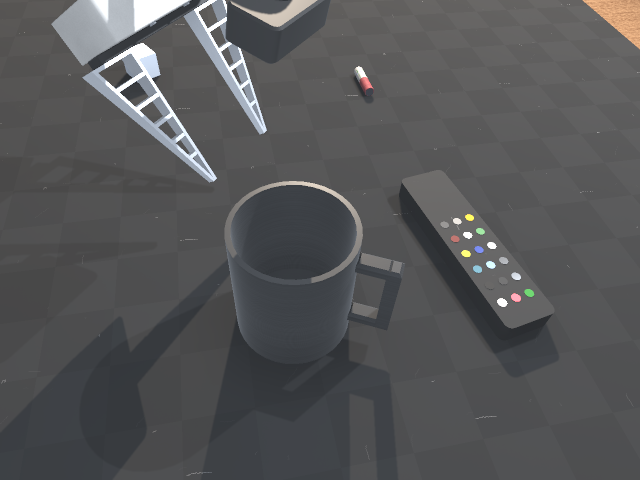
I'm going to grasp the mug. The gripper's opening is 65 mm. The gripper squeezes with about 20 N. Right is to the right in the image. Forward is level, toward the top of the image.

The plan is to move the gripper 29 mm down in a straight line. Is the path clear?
Yes.
